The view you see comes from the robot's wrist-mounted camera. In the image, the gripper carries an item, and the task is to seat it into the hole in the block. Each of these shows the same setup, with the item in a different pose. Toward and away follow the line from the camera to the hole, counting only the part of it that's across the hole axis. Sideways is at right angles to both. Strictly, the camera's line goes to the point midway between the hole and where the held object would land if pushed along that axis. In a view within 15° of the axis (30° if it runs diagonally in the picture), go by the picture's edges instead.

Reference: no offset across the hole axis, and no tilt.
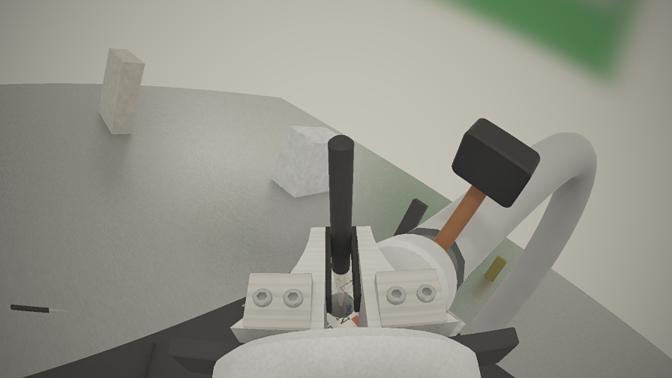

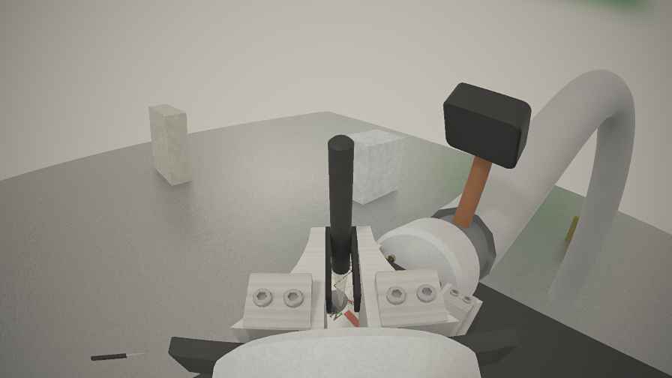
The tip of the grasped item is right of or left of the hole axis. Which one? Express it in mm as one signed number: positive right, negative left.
+2
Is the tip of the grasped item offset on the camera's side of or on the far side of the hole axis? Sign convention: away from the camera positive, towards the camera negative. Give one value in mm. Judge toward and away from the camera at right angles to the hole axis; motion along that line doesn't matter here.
-5
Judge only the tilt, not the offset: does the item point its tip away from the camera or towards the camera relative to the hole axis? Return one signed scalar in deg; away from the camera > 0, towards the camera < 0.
+10
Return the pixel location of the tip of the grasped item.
(340, 304)
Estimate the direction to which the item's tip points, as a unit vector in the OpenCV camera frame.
[0.01, 0.74, 0.67]

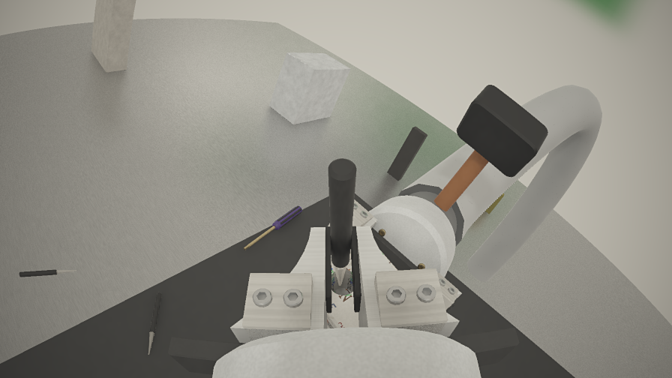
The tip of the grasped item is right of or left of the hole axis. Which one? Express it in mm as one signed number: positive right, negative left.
-1
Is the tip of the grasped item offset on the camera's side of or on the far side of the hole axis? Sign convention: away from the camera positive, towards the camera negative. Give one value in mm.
-1
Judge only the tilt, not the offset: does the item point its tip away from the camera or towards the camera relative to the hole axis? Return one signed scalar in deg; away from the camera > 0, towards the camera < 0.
0
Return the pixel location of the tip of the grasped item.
(339, 284)
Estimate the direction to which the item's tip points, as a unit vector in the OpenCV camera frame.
[0.00, 0.57, 0.82]
